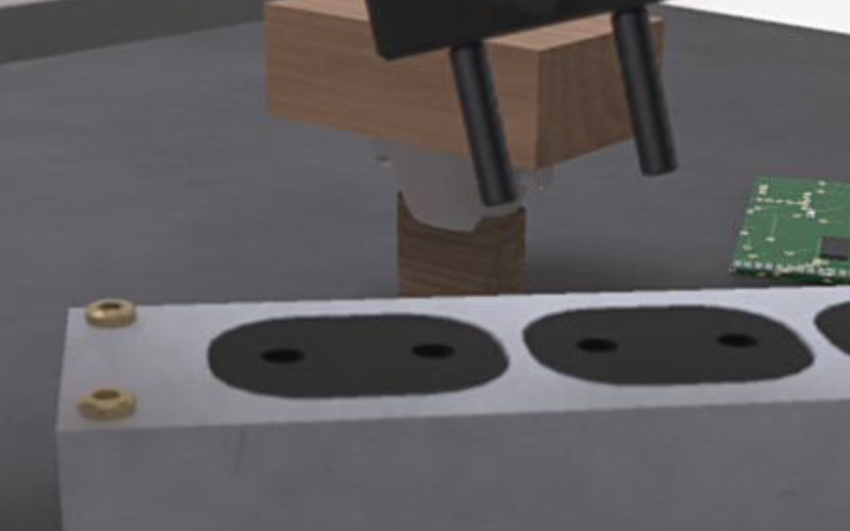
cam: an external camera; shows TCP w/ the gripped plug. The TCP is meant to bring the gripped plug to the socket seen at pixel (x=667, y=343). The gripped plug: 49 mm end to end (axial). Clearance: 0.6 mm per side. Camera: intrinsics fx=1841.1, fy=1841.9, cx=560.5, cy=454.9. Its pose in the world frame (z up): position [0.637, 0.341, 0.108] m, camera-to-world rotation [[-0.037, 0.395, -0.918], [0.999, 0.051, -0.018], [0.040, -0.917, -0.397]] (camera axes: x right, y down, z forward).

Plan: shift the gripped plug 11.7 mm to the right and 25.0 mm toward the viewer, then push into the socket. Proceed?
Not yet. That move goes the wrong way. Swing the gripped plug's top 15° to the right and 9° toward the viewer, pivoting on its leading end. Twist it 26° anticlockwise, as seen from its top. Shift the gripped plug 11.7 mm to the right and 25.0 mm away from the viewer. Then push it straight in.

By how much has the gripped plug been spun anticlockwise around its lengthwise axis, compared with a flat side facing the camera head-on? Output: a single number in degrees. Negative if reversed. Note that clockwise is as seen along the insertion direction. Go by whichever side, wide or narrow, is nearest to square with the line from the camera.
-15

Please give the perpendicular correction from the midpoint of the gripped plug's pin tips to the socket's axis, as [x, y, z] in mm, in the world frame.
[-24.8, 12.0, 0.0]

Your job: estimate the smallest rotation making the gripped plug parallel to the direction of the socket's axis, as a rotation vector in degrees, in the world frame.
[-15, 9, 0]

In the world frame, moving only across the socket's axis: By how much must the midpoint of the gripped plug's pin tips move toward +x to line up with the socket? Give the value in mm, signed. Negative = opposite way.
-24.8
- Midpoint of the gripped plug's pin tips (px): [579, 188]
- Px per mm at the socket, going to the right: 7.6
